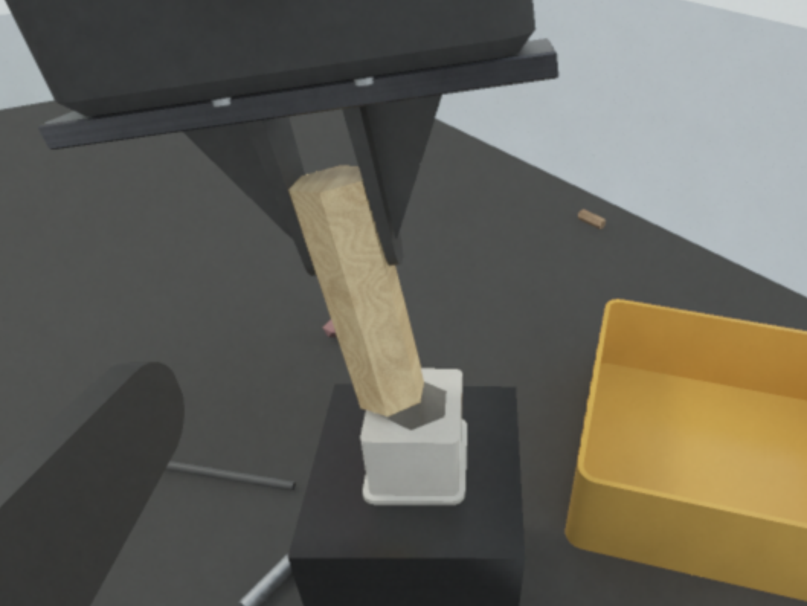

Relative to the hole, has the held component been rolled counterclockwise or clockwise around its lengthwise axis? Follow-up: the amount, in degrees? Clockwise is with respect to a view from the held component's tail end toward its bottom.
clockwise, 2°
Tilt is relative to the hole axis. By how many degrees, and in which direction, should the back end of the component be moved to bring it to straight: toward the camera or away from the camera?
9°, toward the camera
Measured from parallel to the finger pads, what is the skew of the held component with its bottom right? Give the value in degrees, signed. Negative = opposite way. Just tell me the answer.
0
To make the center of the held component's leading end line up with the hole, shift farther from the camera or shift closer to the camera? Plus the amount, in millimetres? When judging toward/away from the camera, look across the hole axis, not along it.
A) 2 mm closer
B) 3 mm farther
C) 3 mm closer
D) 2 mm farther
A
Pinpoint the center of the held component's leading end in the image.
[393, 394]
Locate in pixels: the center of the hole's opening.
[414, 403]
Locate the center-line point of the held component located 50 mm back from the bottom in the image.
[353, 257]
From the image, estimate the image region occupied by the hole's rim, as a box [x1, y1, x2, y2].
[381, 379, 446, 429]
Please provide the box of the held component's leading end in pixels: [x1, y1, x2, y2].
[361, 374, 423, 415]
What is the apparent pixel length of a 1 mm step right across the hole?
3.0
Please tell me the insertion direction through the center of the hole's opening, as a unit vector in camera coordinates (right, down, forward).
[-0.05, 0.77, 0.63]
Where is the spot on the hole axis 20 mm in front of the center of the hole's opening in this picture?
[411, 358]
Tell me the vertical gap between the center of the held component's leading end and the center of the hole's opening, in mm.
4 mm
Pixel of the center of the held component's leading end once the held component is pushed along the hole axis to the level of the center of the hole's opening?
[393, 401]
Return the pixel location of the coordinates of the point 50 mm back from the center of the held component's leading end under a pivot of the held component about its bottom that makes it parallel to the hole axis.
[381, 267]
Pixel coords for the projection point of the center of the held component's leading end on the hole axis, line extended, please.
[413, 395]
